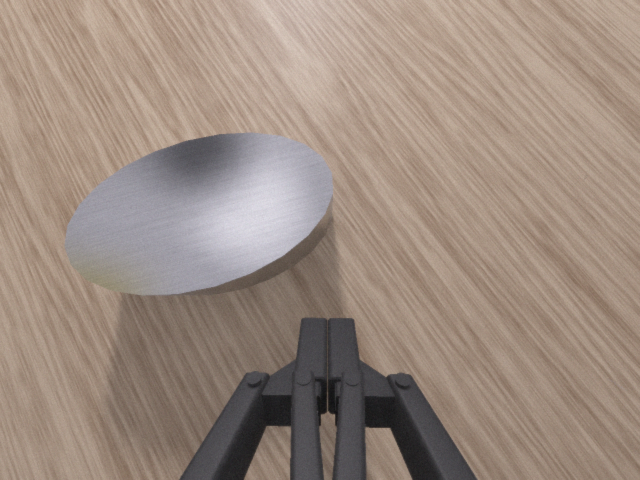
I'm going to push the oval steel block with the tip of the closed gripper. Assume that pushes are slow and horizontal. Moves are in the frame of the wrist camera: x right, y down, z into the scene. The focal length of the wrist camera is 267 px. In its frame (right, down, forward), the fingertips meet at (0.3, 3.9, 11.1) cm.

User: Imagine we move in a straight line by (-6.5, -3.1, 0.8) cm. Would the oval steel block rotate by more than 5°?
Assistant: Yes

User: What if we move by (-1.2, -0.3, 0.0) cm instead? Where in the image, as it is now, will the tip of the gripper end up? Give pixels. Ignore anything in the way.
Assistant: (298, 325)
